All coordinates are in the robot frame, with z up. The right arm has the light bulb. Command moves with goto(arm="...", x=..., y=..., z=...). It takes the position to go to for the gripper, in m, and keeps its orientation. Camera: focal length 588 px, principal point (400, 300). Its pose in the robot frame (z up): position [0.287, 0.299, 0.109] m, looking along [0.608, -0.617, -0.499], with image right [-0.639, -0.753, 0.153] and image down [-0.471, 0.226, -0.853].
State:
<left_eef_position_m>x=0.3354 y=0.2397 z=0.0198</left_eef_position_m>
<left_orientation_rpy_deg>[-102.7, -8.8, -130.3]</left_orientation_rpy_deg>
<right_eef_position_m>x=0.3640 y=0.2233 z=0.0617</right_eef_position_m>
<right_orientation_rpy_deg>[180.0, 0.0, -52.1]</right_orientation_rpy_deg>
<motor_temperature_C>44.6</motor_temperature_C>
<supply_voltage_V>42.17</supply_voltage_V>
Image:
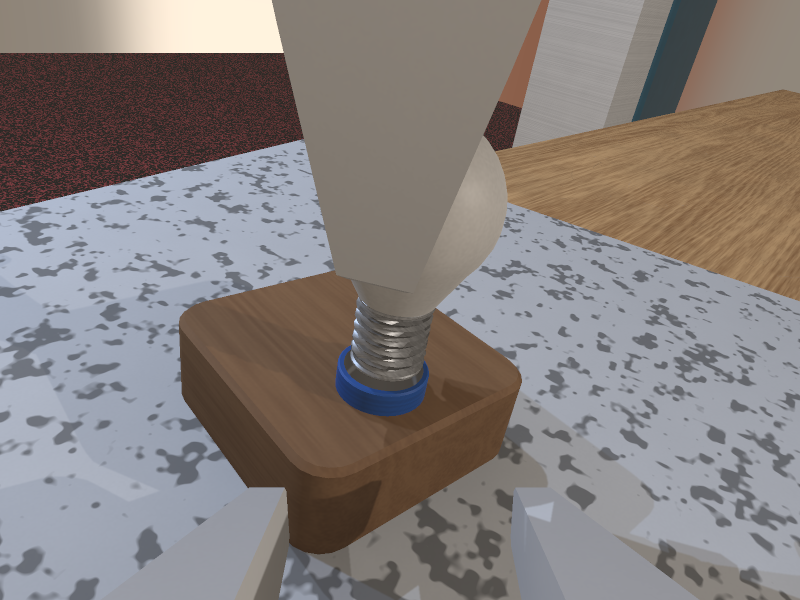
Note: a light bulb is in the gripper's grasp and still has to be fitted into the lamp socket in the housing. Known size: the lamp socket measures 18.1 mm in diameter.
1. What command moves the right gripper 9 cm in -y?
goto(arm="right", x=0.3640, y=0.1333, z=0.0617)
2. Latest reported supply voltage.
42.17 V
